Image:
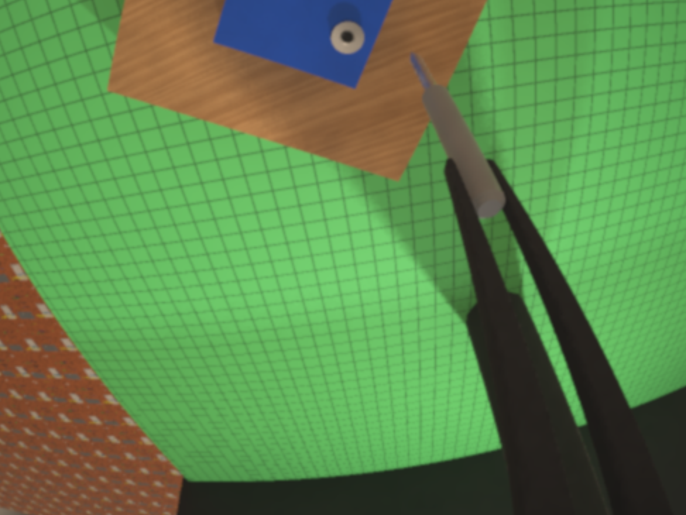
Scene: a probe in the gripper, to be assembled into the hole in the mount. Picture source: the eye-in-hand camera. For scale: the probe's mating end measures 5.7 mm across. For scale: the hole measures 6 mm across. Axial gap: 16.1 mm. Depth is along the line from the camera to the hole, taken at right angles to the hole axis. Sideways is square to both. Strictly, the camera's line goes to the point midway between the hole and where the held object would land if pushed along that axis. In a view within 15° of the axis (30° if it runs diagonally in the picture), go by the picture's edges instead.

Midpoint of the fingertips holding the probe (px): (468, 163)
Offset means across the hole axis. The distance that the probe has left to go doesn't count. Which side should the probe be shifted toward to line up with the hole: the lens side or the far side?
the lens side
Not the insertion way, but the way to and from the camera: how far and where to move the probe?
16.4 mm closer to the camera
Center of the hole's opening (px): (347, 37)
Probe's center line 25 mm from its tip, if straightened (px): (424, 69)
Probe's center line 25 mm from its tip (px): (425, 77)
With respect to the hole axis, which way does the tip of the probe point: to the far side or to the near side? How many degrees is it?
Near side, 8 deg
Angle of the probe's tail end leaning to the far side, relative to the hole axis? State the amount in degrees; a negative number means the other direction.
8
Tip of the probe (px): (411, 52)
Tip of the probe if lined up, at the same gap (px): (351, 46)
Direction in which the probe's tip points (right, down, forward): [0.00, -0.61, 0.79]
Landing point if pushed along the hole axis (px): (404, 42)
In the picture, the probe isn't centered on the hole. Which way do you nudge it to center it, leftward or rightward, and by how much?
Leftward, 22.7 mm
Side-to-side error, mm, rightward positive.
22.7 mm
